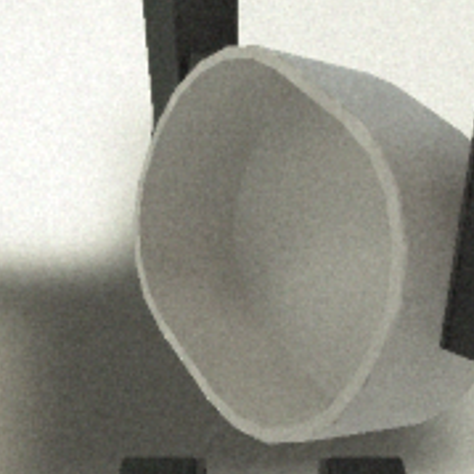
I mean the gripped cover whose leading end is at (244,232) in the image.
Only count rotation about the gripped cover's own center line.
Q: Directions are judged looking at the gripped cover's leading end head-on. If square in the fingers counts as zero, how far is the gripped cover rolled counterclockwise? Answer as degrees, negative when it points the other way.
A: -23

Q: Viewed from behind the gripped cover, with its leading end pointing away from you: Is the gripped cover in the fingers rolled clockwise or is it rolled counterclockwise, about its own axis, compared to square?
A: Counterclockwise

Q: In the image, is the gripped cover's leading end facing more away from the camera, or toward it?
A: Toward

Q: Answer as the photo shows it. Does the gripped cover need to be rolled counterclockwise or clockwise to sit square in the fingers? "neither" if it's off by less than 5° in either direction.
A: Counterclockwise
